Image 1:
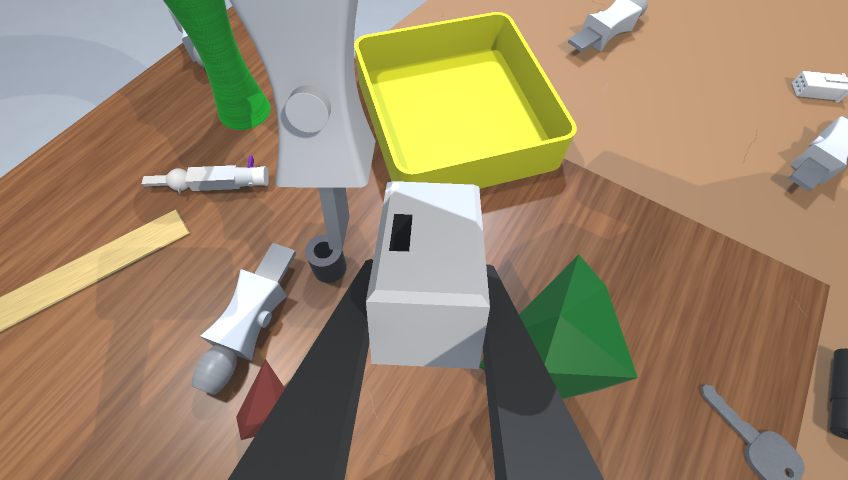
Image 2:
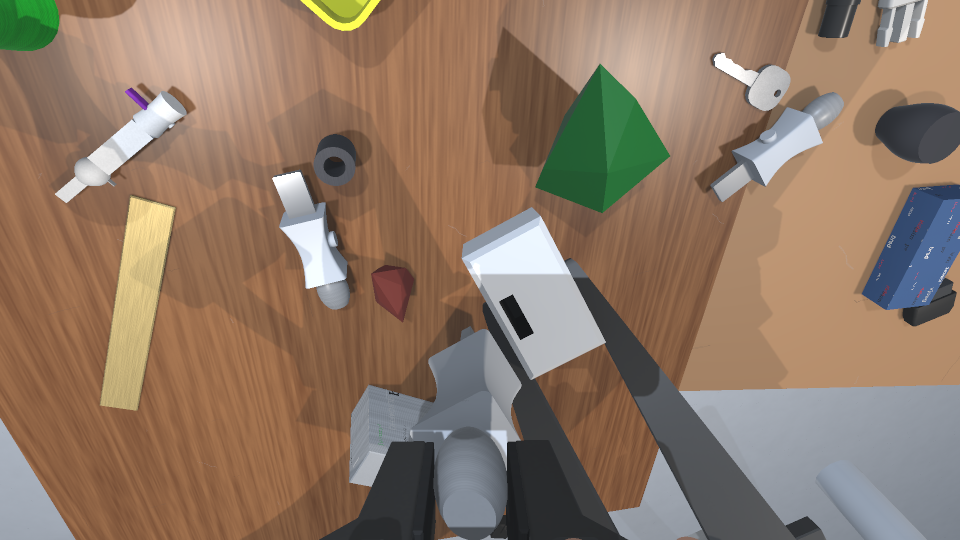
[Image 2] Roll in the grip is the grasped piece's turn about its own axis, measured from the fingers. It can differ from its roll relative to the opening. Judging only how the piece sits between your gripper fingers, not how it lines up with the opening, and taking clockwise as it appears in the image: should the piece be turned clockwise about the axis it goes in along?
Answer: Yes
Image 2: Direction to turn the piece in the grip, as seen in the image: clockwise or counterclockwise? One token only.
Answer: clockwise
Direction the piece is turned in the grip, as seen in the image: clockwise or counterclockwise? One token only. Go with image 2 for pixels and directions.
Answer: counterclockwise
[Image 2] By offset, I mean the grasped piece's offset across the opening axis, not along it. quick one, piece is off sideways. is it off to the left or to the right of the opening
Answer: to the left
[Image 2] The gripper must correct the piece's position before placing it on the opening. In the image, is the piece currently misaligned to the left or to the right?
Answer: To the left
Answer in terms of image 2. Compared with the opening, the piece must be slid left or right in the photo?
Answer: Right
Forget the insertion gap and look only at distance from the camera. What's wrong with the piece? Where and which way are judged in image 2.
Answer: Too far from the camera.
